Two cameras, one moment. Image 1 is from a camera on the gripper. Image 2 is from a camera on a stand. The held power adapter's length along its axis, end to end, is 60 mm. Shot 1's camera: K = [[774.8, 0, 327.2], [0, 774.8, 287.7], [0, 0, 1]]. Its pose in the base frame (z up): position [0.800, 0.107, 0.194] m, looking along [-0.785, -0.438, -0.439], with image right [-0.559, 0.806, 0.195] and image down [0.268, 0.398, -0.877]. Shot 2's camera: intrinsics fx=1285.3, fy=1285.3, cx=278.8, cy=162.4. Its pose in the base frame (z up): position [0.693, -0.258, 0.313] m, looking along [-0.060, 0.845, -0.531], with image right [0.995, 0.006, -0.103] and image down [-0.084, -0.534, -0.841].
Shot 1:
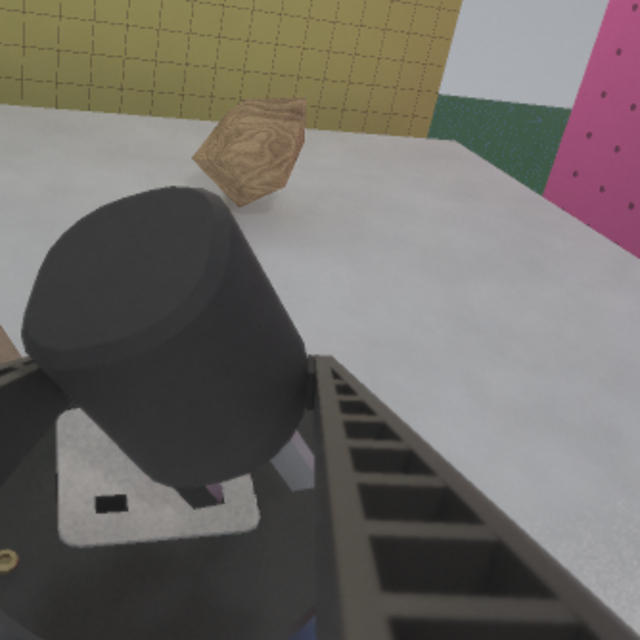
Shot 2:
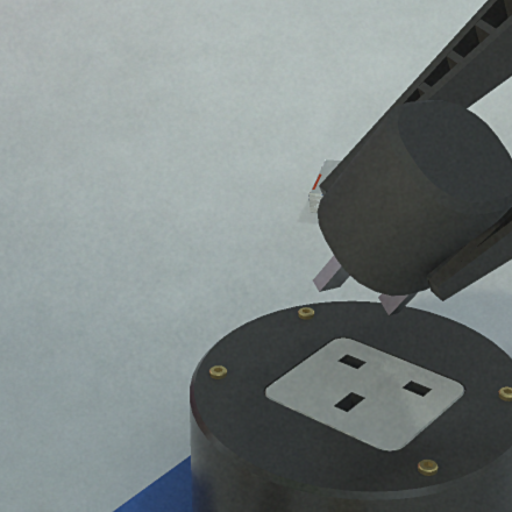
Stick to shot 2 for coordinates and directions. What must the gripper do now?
Tilt the held power adapter's back end 28° to the left and 20° further from the camera, pivoting on its tip. Twist it 15° anticlockwise, as seen from its back end. Shift the held power adapter 6.8 mm to the right and 22.0 mm nearer to the camera. Then guide it straight in.
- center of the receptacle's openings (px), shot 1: (156, 467)
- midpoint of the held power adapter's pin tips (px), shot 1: (260, 450)
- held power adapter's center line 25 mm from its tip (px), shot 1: (211, 384)
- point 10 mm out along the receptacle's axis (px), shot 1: (162, 439)
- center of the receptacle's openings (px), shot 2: (365, 389)
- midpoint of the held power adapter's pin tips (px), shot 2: (344, 280)
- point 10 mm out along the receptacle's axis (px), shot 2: (366, 359)
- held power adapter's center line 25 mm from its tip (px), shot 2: (389, 229)
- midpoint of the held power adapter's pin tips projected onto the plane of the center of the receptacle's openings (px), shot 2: (342, 346)
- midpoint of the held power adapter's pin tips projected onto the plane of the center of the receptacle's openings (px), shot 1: (241, 512)
